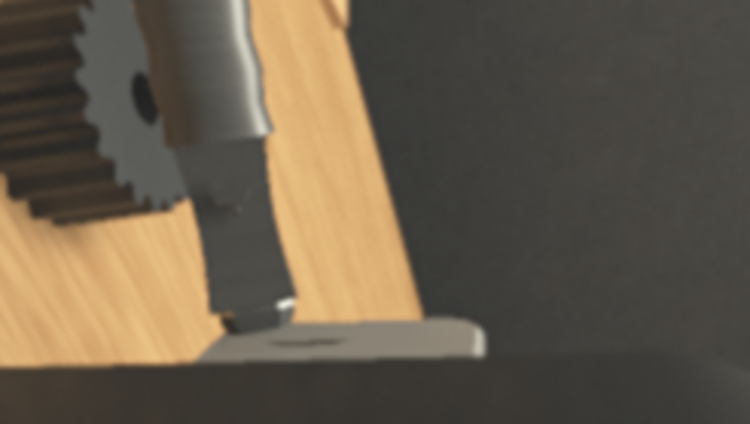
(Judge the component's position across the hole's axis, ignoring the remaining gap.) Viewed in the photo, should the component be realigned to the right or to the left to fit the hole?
Right
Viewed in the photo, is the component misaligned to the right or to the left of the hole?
Left
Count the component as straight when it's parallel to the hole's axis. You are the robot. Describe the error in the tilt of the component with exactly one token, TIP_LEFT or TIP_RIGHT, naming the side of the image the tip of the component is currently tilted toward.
TIP_RIGHT
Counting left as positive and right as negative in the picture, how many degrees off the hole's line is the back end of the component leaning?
6.3°
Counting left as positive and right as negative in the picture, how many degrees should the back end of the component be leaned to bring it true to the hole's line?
-6.3°
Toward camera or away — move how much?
6.4 mm toward the camera.
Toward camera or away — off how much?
6.4 mm away from the camera.
